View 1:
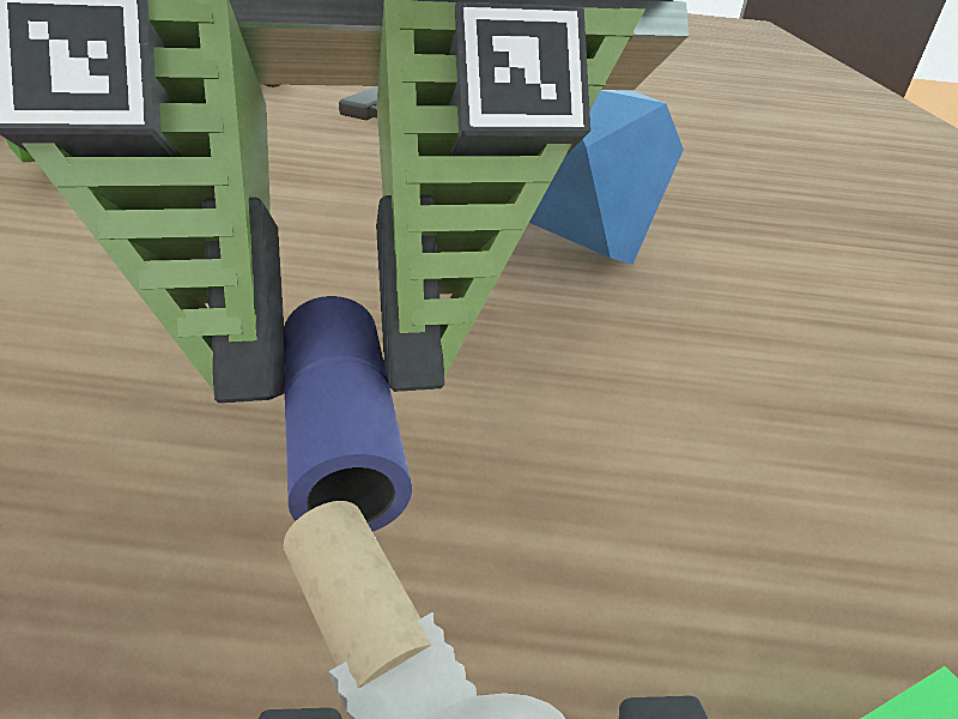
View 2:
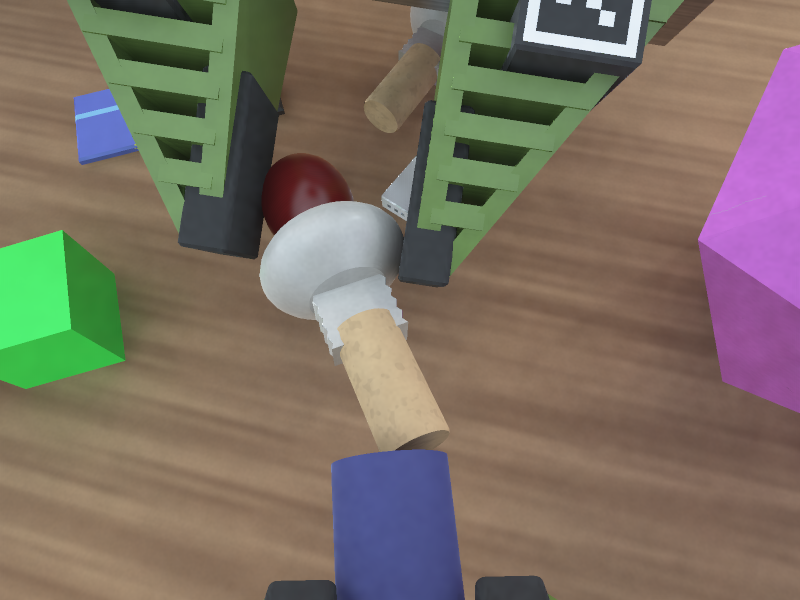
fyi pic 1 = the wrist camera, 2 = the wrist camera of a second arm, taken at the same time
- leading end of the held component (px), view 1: [321, 527]
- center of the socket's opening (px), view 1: [351, 498]
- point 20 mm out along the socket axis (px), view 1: [371, 648]
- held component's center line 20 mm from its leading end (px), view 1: [395, 673]
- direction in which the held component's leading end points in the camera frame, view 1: [-0.53, -0.63, 0.57]
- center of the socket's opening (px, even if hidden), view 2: [389, 460]
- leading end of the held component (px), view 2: [417, 447]
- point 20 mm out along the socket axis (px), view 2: [378, 319]
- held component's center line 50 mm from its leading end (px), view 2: [303, 195]
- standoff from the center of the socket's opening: 1.7 mm
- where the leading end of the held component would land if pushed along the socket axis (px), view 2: [419, 460]
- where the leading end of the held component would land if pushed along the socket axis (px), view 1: [320, 516]
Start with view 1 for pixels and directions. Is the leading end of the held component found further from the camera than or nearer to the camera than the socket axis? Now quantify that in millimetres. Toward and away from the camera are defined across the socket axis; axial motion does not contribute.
further, 2.6 mm
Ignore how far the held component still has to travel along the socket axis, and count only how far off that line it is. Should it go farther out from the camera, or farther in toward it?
Farther in toward the camera, 2.6 mm.
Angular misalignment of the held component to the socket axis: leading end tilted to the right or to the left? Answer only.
left
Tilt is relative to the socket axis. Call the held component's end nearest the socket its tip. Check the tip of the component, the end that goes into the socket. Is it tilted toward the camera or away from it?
Toward the camera
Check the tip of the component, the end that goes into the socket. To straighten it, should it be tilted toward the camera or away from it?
Away from it
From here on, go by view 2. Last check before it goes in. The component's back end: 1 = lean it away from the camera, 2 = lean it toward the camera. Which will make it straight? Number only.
2
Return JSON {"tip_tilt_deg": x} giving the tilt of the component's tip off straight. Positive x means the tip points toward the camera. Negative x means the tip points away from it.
{"tip_tilt_deg": 7}
